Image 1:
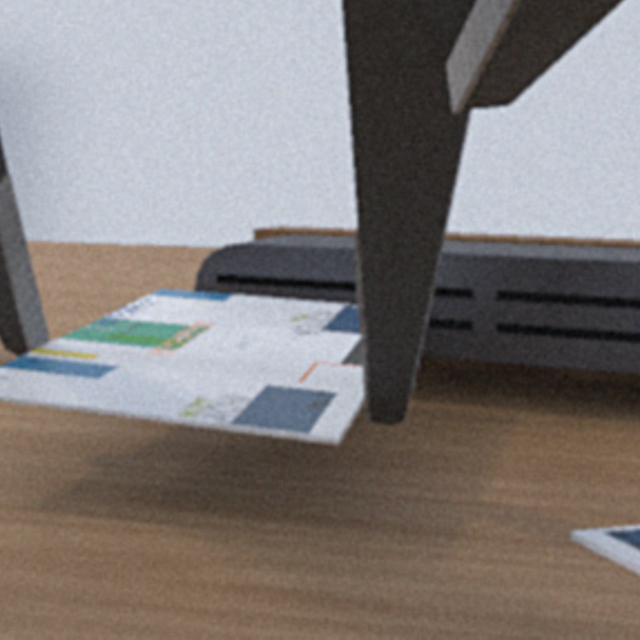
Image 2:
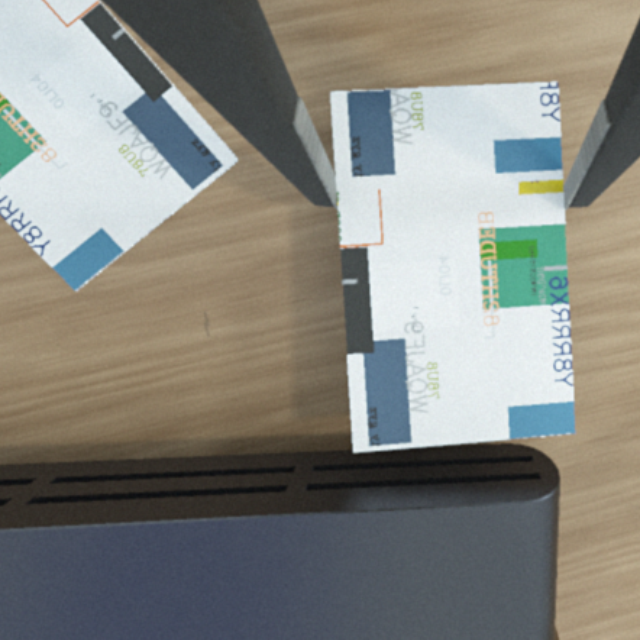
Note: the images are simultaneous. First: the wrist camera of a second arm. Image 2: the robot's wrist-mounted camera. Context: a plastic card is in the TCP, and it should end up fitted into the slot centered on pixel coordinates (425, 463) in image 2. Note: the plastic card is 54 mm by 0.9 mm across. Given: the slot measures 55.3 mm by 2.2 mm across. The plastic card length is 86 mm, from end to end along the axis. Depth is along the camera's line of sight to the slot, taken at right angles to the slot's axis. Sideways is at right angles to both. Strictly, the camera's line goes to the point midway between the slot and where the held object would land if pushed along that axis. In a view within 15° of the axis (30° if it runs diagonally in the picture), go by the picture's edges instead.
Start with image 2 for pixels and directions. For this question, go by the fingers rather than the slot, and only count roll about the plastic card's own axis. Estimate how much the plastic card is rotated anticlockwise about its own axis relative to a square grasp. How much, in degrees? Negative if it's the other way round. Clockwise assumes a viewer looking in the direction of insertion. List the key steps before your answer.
Across its leading end, its midline runs from (359, 451) to (569, 433)
Square in the fingers, that would run from (360, 448) to (570, 436)
So it's rolled about 3° anticlockwise
Answer: +3
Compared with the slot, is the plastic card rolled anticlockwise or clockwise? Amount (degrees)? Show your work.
Across its leading end, its midline runs from (359, 451) to (569, 433)
Matched to the slot, that would run from (359, 453) to (568, 432)
So it's rolled about 2° clockwise
Answer: clockwise, 2°
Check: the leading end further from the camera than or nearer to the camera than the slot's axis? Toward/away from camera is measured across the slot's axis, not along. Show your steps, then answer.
Image 2: leading end at (465, 442), slot at (425, 463)
Image 1: leading end at (283, 301), slot at (338, 316)
Let g be the gap along the axis, d the offset away from image 2's camera, and s the offset to the right in image 2
s ≈ 10.0 mm
In image 2 it looks 4.2 mm out along the axis: 0.81 g + 0.58 d - 0.03 s = 4.2
In image 1 it looks -7.4 mm across the axis (down is positive): 0.85 d - 0.52 s = -7.4
Solving: g = 7.4 mm, d = -2.6 mm
Answer: nearer
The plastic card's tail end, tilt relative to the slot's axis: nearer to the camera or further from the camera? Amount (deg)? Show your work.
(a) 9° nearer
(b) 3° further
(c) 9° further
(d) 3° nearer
If it were straight, the plastic card would be seen about 57° from end-on
It's seen about 60° from end-on
Its tail end leans 60 - 57 = 3° further from the camera, so its leading end points nearer to the camera
Answer: b
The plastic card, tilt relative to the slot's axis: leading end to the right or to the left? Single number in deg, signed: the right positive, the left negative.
+4
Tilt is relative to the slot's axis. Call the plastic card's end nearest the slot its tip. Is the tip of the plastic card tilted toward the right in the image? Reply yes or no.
yes
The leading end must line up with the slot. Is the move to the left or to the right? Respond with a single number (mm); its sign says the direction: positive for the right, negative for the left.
-10.0
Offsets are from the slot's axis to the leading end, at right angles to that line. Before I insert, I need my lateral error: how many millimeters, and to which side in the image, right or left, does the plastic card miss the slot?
10.0 mm, right
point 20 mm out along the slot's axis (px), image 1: (313, 328)
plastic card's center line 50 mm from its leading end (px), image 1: (213, 354)
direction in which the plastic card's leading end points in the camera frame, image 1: [0.33, 0.00, 0.94]
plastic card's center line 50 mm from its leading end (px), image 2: (454, 237)
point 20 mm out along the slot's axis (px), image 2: (425, 387)
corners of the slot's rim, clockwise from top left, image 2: (314, 465), (531, 455), (533, 461), (312, 471)
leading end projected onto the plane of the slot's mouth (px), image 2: (465, 470)
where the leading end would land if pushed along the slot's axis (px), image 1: (293, 297)
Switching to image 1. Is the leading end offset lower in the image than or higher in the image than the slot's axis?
higher
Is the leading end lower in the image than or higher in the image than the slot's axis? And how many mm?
higher, 7.0 mm
